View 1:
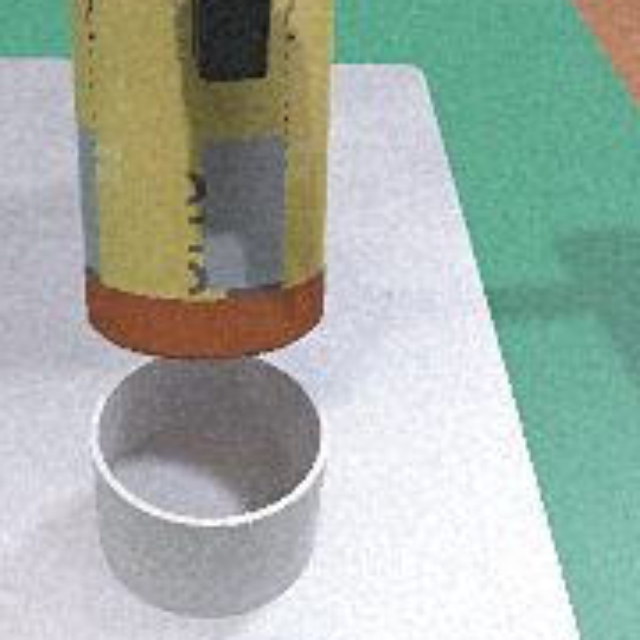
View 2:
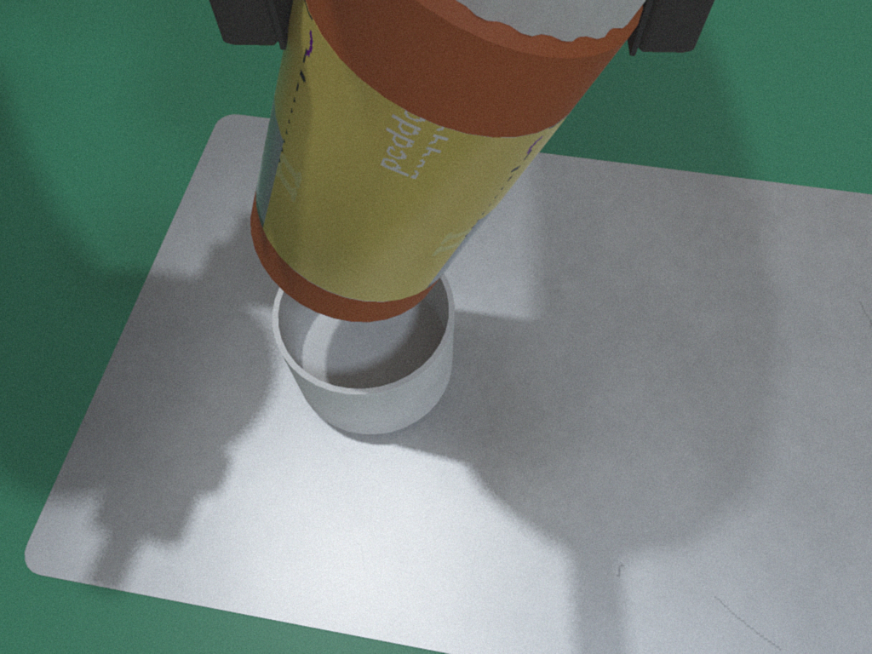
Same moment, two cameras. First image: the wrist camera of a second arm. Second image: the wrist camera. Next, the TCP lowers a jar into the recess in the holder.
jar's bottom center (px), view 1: (205, 315)
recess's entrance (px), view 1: (209, 427)
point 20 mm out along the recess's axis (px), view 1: (210, 378)
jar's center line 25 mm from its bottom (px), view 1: (203, 221)
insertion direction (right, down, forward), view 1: [-0.02, 0.73, 0.68]
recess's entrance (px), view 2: (363, 309)
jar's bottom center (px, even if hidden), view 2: (349, 236)
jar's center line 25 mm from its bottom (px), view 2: (371, 189)
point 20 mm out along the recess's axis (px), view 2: (357, 280)
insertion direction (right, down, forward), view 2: [0.00, 0.46, 0.89]
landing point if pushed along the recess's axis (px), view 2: (364, 305)
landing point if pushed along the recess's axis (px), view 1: (203, 428)

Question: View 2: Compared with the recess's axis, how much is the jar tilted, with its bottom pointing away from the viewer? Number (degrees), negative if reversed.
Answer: 7

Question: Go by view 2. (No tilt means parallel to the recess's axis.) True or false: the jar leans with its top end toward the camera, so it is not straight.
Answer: True

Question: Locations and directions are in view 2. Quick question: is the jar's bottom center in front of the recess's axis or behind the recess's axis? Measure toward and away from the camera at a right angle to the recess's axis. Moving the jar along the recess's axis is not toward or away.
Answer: behind

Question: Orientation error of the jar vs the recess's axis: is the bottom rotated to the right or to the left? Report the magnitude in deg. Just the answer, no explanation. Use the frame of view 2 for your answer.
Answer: 20° left

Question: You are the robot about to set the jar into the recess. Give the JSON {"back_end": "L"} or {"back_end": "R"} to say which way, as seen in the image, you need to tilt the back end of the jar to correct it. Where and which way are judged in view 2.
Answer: {"back_end": "L"}

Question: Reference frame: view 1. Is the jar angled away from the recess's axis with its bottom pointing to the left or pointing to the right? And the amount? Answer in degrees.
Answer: 2° right

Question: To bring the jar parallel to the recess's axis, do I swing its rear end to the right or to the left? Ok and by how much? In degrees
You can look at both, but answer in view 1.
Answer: 2° right
